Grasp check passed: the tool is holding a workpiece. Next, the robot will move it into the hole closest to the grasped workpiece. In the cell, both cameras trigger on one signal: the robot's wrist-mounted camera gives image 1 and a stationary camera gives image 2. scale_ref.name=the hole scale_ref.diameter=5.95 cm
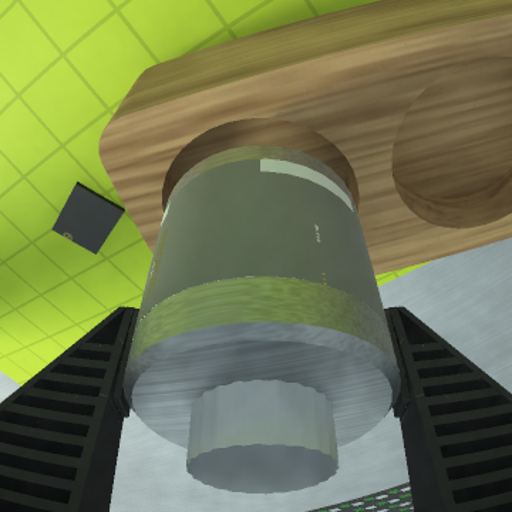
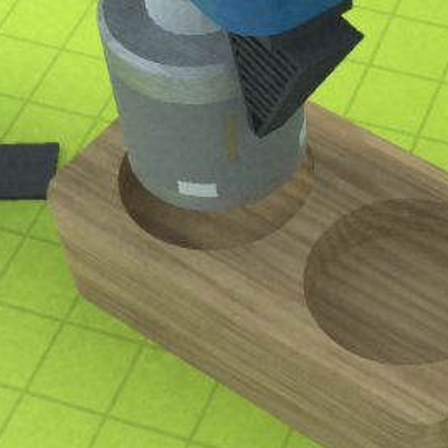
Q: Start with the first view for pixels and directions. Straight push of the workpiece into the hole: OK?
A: Yes. It's lined up and straight, so push it straight in.
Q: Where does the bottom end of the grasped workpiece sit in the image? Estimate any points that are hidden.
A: [260, 225]
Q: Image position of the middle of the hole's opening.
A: [260, 208]
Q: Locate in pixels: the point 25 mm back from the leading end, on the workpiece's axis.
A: [261, 291]
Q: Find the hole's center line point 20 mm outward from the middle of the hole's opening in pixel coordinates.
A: [260, 253]
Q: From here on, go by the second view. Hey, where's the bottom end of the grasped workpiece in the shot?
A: [218, 145]
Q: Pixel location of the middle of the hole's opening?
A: [216, 172]
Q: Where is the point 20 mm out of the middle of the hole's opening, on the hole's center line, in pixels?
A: [209, 127]
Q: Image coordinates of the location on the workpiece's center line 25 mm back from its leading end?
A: [209, 86]
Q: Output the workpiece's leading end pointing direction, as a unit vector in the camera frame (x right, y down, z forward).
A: [0.00, 0.58, 0.82]
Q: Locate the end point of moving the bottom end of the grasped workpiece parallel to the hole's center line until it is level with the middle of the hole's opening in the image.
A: [222, 169]
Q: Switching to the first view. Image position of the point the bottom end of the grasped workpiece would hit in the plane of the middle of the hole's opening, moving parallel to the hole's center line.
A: [260, 202]
